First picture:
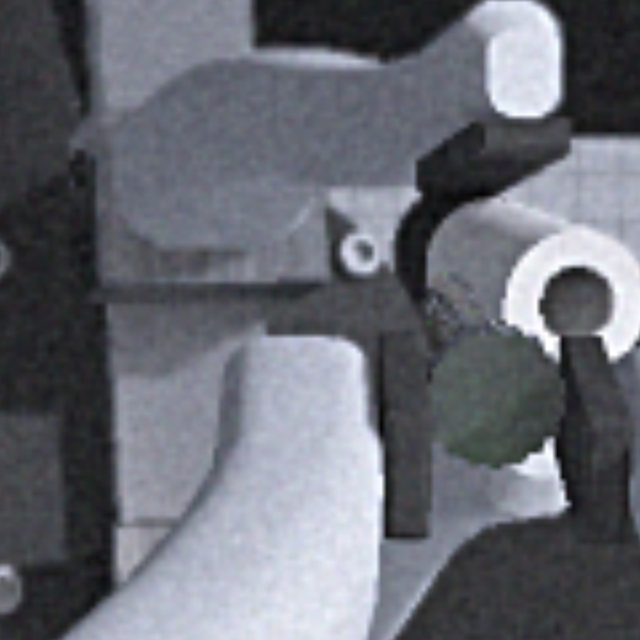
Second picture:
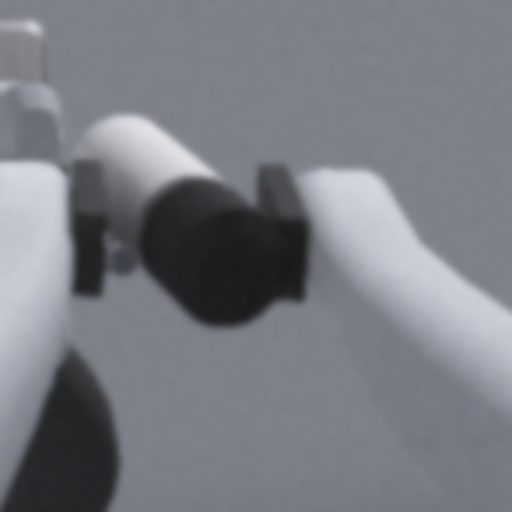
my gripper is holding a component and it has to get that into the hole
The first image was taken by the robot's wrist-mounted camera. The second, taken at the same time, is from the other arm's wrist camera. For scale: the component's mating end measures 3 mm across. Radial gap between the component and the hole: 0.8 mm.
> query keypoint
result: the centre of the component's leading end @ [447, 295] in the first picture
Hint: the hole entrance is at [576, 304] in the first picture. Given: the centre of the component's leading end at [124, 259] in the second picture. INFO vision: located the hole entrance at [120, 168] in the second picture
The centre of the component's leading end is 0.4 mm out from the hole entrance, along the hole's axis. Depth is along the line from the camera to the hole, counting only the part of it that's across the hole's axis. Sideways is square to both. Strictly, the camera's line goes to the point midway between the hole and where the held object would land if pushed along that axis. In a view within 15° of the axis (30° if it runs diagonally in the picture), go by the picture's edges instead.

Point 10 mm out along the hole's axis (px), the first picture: [631, 329]
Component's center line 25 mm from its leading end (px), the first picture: [493, 394]
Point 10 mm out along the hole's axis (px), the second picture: [88, 138]
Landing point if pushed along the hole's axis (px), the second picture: [125, 261]
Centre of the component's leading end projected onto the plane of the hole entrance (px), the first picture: [445, 294]
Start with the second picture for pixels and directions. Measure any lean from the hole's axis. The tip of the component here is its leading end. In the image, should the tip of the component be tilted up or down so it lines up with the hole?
down
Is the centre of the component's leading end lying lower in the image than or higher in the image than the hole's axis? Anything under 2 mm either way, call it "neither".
Lower
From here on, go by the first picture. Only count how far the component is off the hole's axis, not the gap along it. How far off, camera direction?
7.6 mm too close to the camera.
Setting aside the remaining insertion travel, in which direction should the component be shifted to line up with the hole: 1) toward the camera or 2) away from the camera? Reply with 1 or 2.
2
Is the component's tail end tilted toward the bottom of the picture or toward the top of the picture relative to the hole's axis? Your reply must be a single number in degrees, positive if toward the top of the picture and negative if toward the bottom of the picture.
-7
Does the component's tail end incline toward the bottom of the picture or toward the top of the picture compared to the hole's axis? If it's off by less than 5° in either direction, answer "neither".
Down
